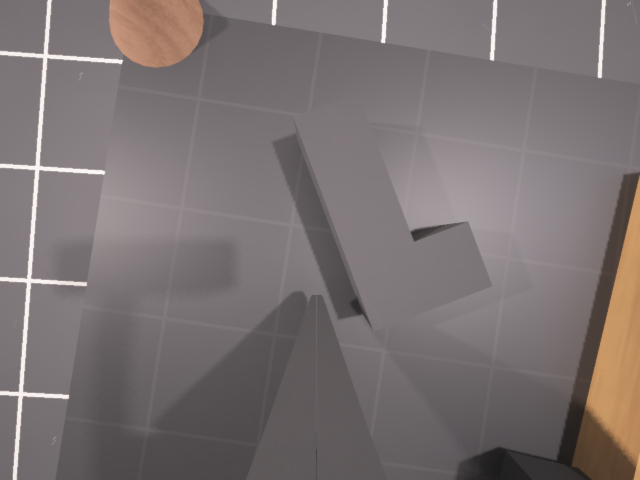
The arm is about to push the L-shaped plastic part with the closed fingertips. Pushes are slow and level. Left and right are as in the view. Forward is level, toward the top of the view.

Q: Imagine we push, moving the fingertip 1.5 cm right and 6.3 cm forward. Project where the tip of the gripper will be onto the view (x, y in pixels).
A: (350, 158)

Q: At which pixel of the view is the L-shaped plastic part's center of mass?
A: (376, 224)

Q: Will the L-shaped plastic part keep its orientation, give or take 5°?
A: No.

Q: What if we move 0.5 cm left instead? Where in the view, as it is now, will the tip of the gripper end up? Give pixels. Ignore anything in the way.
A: (304, 298)

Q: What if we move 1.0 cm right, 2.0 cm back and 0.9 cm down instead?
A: (337, 336)

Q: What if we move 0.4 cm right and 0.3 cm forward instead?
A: (326, 291)
